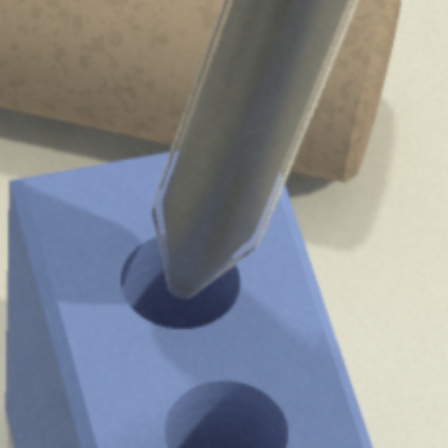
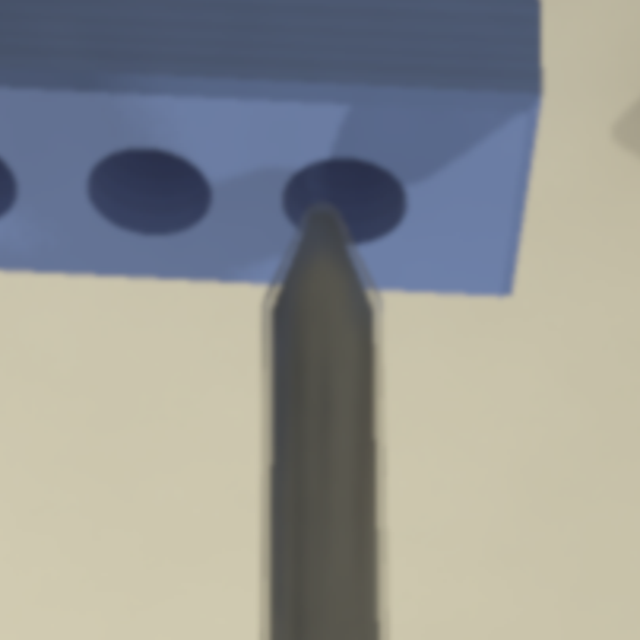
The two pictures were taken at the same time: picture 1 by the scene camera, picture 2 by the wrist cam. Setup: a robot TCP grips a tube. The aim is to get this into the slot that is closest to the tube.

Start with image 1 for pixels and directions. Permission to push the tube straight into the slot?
No. Tilt the tube's tail end 10 deg left and 7 deg to the near side, pivoting on its tip. Move the tube 1.9 mm to the far side. Then slide it straight in.
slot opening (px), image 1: (180, 280)
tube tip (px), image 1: (181, 288)
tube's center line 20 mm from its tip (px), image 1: (241, 129)
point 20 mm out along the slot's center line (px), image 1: (195, 137)
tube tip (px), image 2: (322, 210)
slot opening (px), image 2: (344, 202)
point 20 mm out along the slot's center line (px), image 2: (334, 386)
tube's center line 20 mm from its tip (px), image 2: (323, 424)
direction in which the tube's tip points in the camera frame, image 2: [0.00, -0.91, 0.41]
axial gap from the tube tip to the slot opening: 1.5 mm
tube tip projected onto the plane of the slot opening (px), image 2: (322, 197)
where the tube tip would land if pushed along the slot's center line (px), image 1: (180, 298)
